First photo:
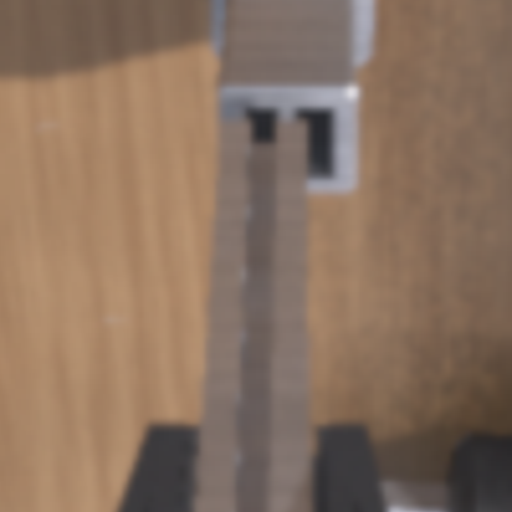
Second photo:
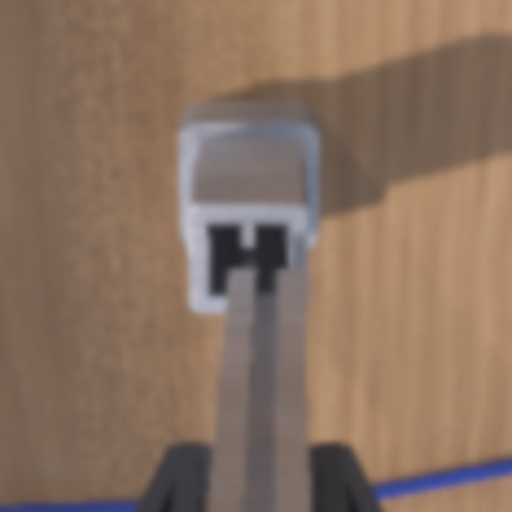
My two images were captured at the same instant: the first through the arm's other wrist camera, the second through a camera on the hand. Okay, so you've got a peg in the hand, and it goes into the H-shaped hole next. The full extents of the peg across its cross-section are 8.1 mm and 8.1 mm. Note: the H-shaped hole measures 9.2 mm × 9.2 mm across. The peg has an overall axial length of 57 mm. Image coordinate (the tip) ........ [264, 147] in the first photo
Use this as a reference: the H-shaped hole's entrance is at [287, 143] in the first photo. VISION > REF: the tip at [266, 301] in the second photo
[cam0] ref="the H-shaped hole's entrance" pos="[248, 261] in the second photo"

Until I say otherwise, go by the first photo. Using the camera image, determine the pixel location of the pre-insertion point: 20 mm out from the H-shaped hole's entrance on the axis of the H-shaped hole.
[280, 317]
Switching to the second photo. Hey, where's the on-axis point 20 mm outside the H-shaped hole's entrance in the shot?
[247, 352]
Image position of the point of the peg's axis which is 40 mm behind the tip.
[260, 504]
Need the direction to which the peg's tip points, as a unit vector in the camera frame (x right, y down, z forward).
[0.02, -0.48, 0.88]
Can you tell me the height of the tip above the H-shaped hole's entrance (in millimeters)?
3.6 mm
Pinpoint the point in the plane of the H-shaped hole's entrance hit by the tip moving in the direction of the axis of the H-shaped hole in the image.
[266, 285]
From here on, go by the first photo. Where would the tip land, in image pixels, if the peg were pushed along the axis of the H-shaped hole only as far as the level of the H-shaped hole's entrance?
[266, 119]
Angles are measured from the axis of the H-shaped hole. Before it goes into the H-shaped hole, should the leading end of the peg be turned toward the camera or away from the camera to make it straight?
away
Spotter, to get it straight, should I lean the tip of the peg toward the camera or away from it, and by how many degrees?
Away from the camera, 3°
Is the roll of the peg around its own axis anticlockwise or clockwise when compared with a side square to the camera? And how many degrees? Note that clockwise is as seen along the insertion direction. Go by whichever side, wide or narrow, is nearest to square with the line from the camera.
Anticlockwise, 2°
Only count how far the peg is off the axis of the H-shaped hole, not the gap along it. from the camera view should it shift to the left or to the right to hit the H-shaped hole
to the right
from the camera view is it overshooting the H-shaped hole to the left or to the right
to the left
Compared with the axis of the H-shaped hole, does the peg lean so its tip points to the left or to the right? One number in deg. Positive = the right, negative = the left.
-1
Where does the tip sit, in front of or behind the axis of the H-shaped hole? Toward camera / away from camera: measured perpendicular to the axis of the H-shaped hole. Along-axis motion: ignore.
In front
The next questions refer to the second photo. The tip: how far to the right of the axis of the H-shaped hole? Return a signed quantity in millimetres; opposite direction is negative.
+2.0
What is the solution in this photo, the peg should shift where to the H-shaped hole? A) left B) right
A
